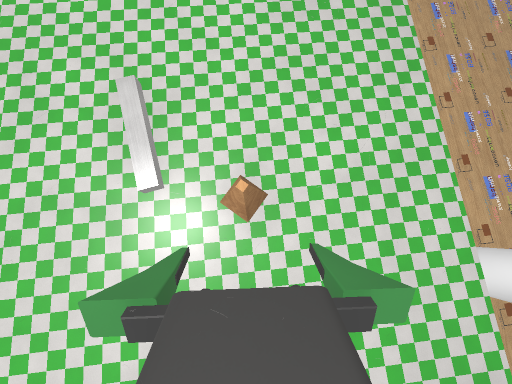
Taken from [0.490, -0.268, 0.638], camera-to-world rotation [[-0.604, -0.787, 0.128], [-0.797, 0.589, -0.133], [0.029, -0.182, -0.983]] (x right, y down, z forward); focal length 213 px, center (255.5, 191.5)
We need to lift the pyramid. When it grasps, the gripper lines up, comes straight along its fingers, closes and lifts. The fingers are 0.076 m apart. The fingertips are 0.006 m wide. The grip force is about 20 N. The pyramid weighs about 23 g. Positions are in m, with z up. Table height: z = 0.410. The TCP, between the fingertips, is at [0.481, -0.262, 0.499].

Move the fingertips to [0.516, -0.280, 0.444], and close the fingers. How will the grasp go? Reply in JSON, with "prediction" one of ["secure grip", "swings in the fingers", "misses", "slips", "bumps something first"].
{"prediction": "slips"}

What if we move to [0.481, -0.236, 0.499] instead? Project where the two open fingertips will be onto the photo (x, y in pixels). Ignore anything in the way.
[154, 276] and [278, 272]

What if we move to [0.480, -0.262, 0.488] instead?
[194, 251] and [306, 247]

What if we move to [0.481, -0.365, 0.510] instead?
[319, 151] and [434, 149]

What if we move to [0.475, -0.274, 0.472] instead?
[217, 244] and [316, 241]
